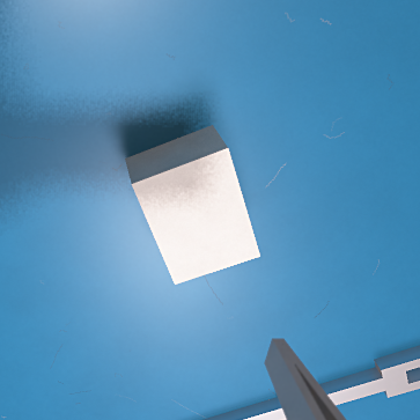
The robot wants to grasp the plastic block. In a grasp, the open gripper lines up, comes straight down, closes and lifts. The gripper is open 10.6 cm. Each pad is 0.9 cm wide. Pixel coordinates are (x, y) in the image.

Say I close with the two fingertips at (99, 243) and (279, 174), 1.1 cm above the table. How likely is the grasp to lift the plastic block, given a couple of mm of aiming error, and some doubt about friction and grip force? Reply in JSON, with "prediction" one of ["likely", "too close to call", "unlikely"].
{"prediction": "likely"}
